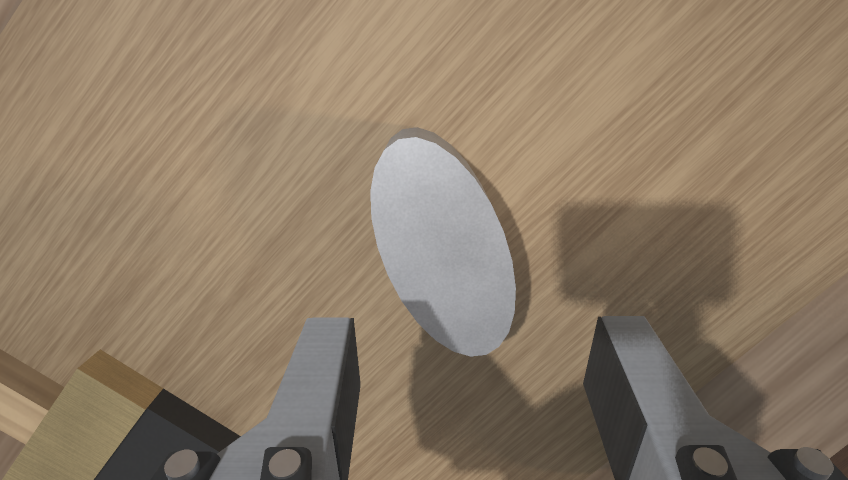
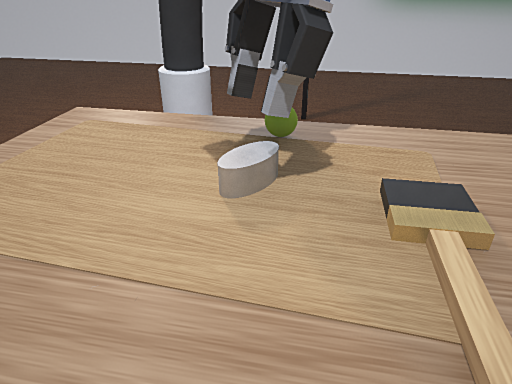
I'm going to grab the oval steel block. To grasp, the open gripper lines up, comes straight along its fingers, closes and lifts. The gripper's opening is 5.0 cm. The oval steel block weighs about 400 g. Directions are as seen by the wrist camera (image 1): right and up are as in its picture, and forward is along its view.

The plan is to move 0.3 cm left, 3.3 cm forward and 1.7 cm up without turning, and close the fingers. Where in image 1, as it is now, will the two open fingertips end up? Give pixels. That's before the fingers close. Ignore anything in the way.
[362, 267] and [542, 266]

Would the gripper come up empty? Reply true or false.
true

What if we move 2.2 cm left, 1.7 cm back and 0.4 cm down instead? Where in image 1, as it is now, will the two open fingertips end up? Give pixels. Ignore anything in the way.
[225, 391] and [498, 390]

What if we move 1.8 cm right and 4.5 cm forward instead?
[434, 320] and [601, 319]

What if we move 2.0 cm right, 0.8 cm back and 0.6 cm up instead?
[453, 331] and [704, 330]

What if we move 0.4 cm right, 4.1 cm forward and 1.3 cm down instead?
[388, 365] and [559, 364]
